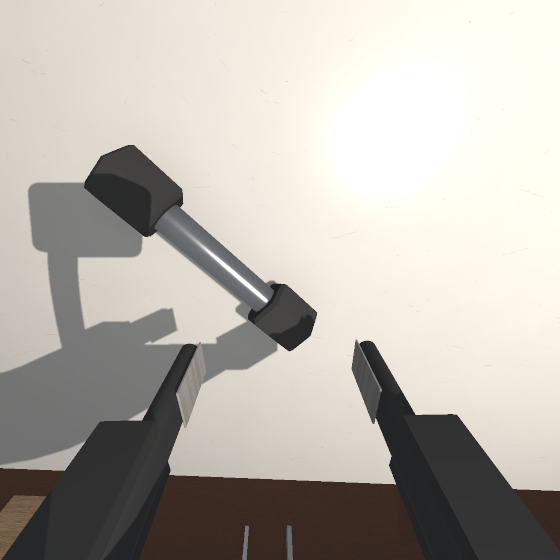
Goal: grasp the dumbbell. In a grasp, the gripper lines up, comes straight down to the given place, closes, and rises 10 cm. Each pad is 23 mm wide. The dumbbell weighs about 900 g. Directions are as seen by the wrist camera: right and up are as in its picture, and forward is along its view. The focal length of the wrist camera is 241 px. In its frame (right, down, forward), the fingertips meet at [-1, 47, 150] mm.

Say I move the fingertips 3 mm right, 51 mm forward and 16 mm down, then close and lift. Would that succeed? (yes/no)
no

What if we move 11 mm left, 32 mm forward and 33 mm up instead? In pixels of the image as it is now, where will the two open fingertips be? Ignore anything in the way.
[202, 299] and [325, 297]

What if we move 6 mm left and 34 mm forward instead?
[209, 342] and [331, 340]
